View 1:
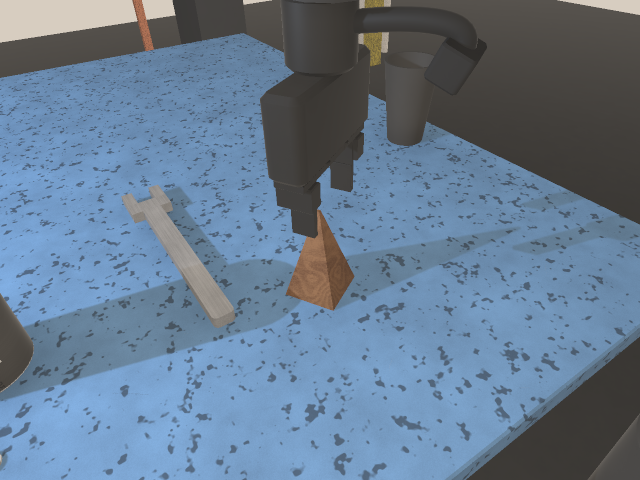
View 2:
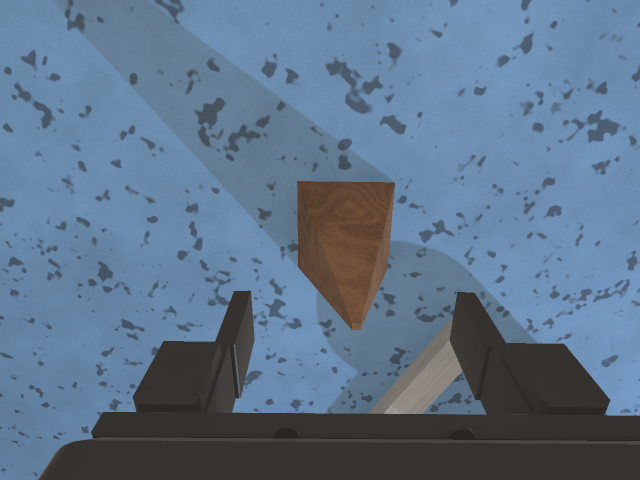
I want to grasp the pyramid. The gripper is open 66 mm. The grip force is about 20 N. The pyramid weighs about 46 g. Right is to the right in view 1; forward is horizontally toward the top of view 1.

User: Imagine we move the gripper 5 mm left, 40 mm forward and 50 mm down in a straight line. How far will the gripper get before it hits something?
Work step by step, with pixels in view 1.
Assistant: Path of the gripper's tip: (324, 209) to (320, 228)
Height above the table: 89 mm to 38 mm
After 42 mm, a finger hits the pyramid at (315, 246).
Answer: About 42 mm
